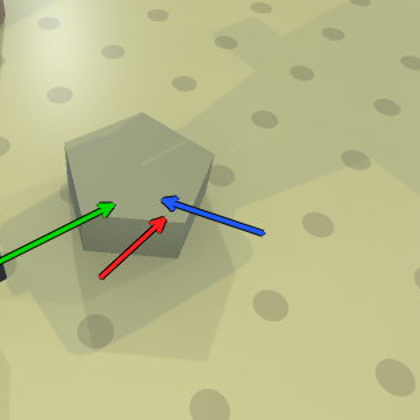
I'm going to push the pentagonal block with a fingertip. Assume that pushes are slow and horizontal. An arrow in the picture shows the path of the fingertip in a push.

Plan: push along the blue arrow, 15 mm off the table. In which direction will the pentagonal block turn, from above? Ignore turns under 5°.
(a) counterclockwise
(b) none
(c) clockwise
c
